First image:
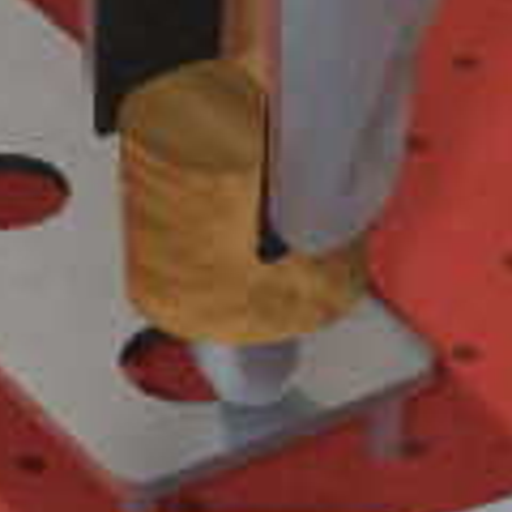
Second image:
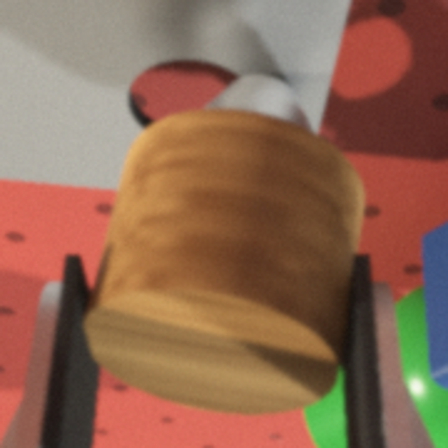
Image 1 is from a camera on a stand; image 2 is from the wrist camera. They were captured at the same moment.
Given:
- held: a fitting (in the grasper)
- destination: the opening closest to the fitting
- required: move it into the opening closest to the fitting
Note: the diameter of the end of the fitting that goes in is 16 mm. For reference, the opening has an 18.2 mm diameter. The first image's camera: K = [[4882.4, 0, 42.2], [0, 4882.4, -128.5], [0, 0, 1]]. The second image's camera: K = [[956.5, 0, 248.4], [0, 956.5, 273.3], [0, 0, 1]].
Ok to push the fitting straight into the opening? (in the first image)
Not yet. Swing the fitting's rear end 4° to the right and 5° toward the viewer, pivoting on its tip. Move the fitting 8.2 mm to the left and 5.8 mm away from the viewer. Then guide it straight in.
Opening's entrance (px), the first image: [189, 361]
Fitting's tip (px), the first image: [252, 385]
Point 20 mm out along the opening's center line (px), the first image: [191, 236]
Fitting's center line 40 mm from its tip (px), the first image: [236, 114]
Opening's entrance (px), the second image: [192, 105]
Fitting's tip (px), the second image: [262, 100]
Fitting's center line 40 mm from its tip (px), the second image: [210, 357]
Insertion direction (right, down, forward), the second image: [0.05, -0.85, 0.53]
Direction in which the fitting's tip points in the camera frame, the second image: [0.16, -0.84, 0.53]
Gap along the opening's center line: 0.7 mm
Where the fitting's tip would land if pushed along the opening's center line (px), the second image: [262, 96]
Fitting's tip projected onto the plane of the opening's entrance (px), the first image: [252, 390]
